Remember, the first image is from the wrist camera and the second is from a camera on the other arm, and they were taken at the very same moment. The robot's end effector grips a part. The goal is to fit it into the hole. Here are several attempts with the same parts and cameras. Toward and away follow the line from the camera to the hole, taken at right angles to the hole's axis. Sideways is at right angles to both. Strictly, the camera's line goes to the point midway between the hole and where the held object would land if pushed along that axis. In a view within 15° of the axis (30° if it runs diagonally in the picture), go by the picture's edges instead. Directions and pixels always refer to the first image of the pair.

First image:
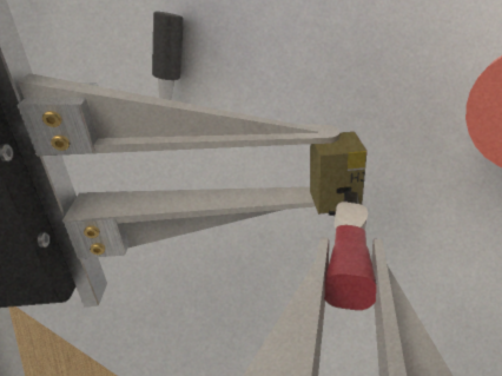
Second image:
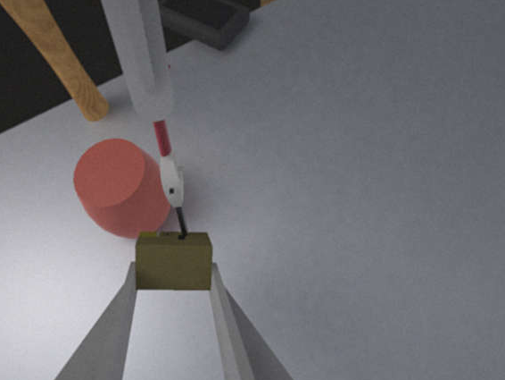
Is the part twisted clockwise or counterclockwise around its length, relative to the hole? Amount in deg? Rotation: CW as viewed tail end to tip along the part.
Clockwise, 7 degrees
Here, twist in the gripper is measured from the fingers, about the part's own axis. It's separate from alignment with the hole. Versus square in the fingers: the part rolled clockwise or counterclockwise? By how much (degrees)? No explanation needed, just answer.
Clockwise, 7 degrees
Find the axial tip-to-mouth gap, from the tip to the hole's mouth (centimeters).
0.10 cm

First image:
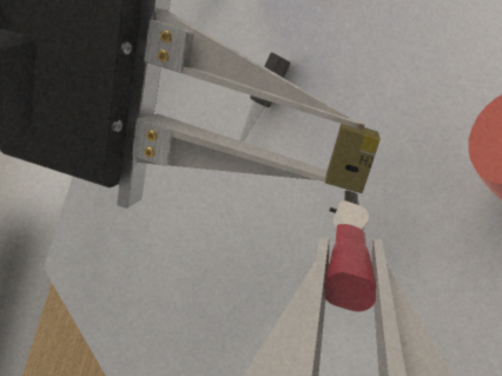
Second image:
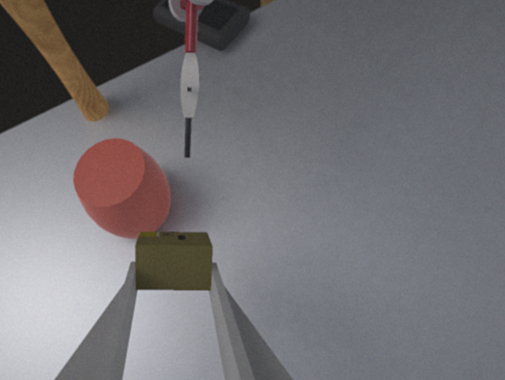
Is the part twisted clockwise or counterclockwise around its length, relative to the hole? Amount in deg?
Clockwise, 3 degrees
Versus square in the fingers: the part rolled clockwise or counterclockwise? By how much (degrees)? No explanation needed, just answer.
Clockwise, 18 degrees
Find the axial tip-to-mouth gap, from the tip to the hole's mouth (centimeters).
2.78 cm
